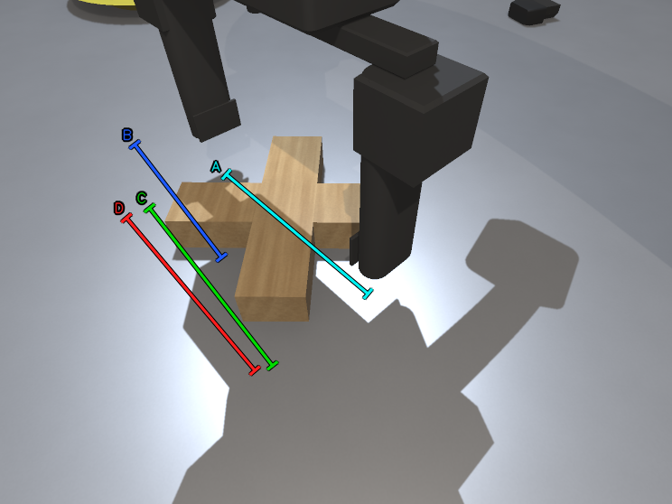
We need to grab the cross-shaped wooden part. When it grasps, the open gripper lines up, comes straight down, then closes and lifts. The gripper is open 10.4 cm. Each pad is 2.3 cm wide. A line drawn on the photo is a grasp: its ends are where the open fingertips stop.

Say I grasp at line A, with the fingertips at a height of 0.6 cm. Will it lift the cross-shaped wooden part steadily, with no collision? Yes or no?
Yes
